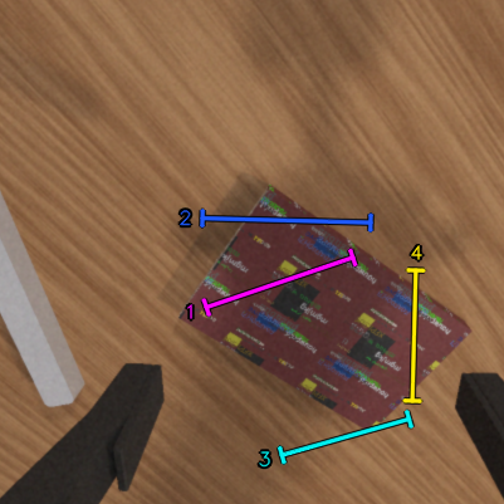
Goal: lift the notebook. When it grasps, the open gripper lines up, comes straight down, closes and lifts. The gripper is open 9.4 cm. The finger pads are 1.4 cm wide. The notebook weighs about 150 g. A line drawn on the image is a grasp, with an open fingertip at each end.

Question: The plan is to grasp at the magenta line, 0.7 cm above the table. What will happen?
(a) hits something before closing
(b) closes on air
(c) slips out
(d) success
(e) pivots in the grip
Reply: a
